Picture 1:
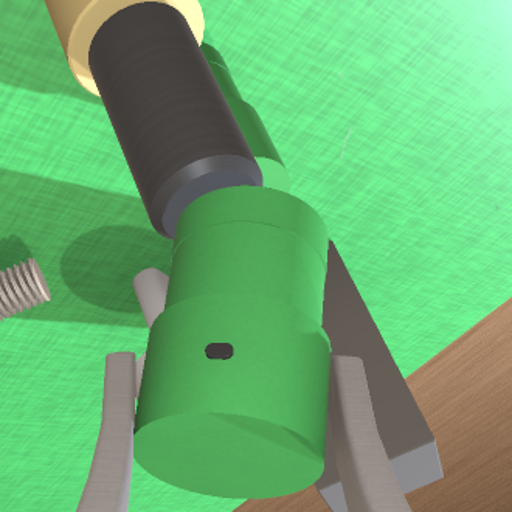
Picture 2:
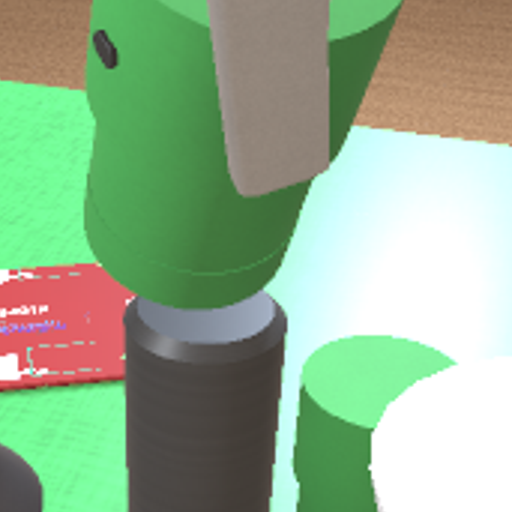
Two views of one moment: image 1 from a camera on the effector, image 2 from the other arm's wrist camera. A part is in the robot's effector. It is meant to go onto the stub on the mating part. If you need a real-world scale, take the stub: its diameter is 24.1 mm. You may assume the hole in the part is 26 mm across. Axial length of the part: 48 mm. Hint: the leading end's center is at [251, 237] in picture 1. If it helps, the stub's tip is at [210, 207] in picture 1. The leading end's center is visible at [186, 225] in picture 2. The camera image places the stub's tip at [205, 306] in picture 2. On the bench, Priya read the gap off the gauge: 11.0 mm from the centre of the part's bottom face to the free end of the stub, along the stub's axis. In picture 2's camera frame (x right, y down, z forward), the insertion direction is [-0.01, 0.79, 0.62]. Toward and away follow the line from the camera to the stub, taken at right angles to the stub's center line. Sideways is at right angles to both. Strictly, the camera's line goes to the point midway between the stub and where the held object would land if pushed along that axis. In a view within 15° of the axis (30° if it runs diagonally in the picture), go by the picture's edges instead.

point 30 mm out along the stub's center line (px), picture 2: [212, 103]
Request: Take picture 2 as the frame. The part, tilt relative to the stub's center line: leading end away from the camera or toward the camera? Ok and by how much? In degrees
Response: away, 23.9 degrees
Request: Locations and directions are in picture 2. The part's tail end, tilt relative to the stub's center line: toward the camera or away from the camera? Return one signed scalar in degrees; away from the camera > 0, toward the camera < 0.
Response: -23.9
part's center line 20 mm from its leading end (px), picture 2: [211, 124]
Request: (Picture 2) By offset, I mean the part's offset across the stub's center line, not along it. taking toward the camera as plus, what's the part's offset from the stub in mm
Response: -4 mm
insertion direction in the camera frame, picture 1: [-0.30, -0.84, 0.46]
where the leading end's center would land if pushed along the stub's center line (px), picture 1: [232, 196]
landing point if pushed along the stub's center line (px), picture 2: [184, 292]
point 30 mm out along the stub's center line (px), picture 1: [263, 326]
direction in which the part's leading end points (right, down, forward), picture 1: [0.14, -0.87, 0.46]
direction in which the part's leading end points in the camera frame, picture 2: [-0.15, 0.46, 0.88]
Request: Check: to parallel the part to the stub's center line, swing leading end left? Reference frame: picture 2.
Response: no
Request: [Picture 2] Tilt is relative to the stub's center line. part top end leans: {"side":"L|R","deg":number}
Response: {"side":"R","deg":8.7}
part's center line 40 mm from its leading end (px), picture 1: [230, 419]
